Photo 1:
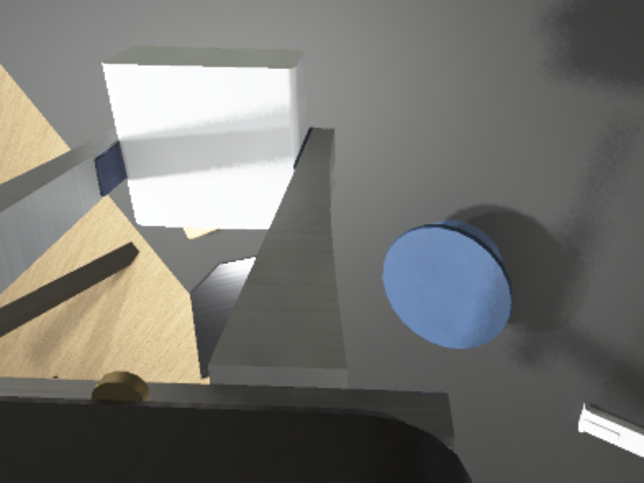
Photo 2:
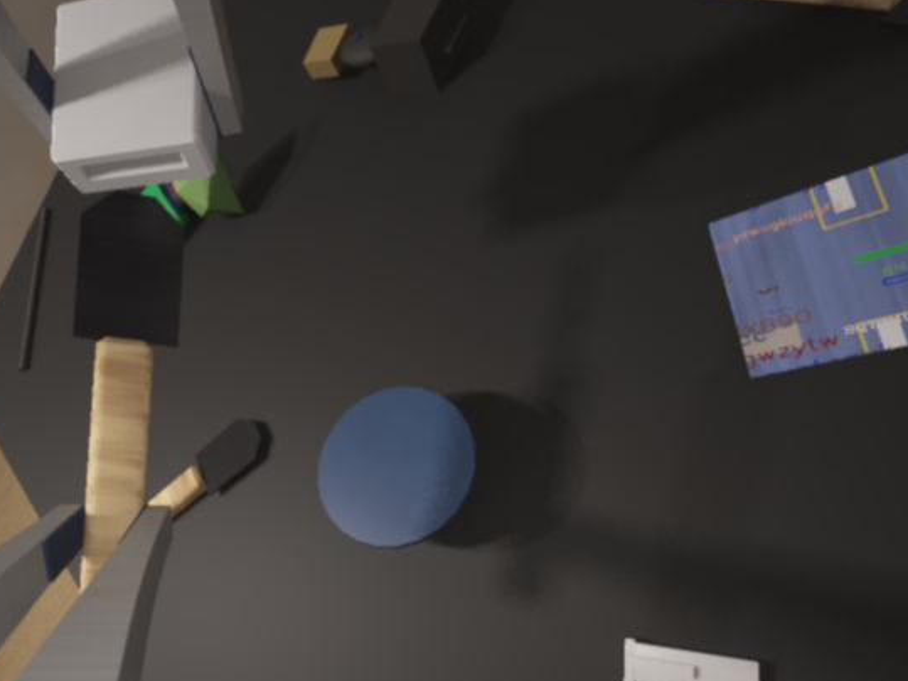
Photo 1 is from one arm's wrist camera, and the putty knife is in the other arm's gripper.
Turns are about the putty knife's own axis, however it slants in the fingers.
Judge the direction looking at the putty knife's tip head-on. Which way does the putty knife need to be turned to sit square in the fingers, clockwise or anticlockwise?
Clockwise

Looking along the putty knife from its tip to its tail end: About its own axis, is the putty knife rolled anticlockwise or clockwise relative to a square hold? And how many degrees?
Anticlockwise, 11°

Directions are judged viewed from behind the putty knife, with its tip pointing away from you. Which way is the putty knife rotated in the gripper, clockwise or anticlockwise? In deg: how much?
Clockwise, 11°

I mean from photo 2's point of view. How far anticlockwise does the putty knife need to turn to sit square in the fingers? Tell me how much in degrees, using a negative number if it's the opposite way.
11

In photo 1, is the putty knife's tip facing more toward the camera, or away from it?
Toward
